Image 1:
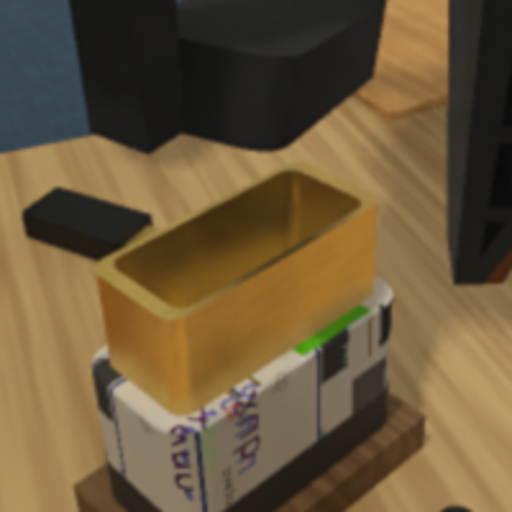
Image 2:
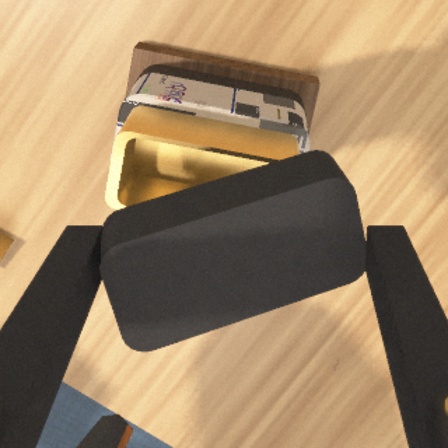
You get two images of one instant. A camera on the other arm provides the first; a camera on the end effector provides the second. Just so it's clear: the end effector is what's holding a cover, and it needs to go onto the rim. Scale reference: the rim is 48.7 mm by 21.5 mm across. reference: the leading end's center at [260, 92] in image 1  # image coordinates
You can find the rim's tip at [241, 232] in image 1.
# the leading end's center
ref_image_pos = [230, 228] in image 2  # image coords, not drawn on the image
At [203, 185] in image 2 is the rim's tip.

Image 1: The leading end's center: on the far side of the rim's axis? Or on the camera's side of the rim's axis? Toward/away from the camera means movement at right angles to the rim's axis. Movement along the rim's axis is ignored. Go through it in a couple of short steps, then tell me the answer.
Image 1: leading end at [260, 92], rim at [241, 232]
Image 2: leading end at [230, 228], rim at [203, 185]
Let g be the gap along the axis, d the offset away from image 1's camera, and s the offset to the right in image 1
s ≈ 4.3 mm
In image 1 it looks 22.4 mm out along the axis: 0.83 g + 0.55 d - 0.01 s = 22.4
In image 2 it looks 8.0 mm out along the axis: 0.44 g - 0.67 d + 0.6 s = 8.0
Solving: g = 22.6 mm, d = 6.7 mm
Final answer: far side
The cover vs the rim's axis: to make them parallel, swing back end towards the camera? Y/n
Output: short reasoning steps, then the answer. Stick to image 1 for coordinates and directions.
If it were straight, the cover would be seen about 65° from end-on
It's seen about 73° from end-on
Its back end leans 73 - 65 = 8° away from the camera, so its leading end points towards the camera
Final answer: yes
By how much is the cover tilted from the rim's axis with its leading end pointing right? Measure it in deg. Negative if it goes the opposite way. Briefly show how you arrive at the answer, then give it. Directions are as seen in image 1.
Leading end at [260, 92]
10 mm back along its center line: [268, 31]
If it were straight, that would be at [258, 34]
The difference has a component of 10.4 px right
At about 6.39 px/mm, that's 10.4 / 6.39 = 1.6 mm
Its back end leans asin(1.6 / 10) = 9° that way, so its leading end points left
Final answer: -9
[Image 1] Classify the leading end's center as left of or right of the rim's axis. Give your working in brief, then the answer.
Leading end at [260, 92], rim at [241, 232]
Gap along the axis ≈ 22.5 mm
Pushed straight on, it lands at [265, 209]
Its miss has a component of 24.9 px right
Scale that way ≈ 5.82 px/mm
Offset = 24.9 / 5.82 = 4.3 mm
Final answer: right
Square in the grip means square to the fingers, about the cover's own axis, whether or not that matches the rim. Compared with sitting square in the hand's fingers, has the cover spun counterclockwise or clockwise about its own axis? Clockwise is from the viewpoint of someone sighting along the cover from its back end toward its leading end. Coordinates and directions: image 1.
counterclockwise
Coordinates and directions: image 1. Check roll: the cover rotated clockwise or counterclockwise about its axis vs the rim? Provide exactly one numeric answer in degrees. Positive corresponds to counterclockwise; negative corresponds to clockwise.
24
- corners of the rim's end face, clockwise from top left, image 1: [87, 267], [296, 158], [385, 199], [170, 325]
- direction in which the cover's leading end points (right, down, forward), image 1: [-0.10, 0.90, 0.43]
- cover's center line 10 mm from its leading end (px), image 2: [238, 255]
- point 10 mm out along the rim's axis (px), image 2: [200, 204]
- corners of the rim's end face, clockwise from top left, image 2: [116, 129], [305, 165], [287, 240], [103, 206]
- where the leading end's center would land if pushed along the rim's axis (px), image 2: [234, 183]
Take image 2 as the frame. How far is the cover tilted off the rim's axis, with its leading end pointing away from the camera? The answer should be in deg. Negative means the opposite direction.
-1
